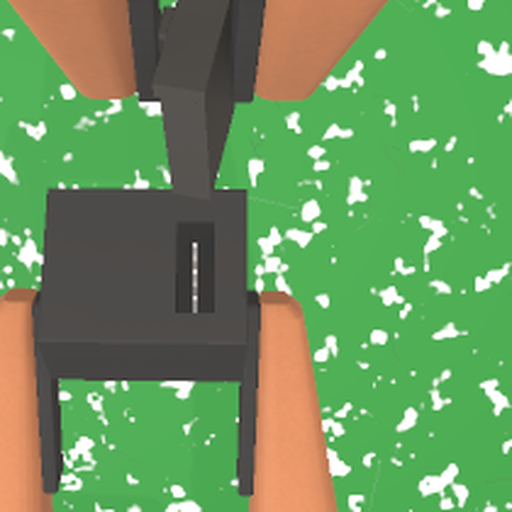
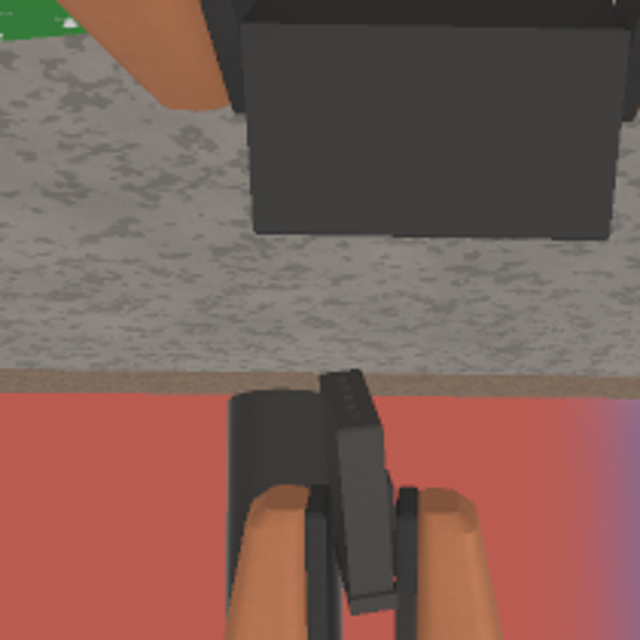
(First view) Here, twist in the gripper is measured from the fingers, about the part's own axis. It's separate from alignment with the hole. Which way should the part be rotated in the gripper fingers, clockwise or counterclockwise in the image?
Counterclockwise

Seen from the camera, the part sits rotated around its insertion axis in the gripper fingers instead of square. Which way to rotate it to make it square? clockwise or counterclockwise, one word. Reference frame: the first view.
counterclockwise

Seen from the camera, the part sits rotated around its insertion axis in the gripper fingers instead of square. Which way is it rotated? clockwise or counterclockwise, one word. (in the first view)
clockwise

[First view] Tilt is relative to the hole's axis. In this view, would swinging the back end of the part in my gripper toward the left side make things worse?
Yes

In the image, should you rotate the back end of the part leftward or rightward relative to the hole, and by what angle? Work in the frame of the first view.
Rightward, 3.1°

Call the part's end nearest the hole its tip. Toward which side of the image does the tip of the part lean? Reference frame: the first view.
Right

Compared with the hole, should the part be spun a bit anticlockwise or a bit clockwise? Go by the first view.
anticlockwise

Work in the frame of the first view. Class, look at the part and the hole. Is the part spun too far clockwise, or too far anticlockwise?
clockwise

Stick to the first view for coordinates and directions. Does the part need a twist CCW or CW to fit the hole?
It needs a 12.7° twist CCW.

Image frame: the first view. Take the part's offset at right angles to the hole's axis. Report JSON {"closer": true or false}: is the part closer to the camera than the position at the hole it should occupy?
{"closer": false}

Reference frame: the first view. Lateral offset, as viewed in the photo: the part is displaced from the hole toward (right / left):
Right

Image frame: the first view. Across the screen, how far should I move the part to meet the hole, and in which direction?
0.9 mm to the left
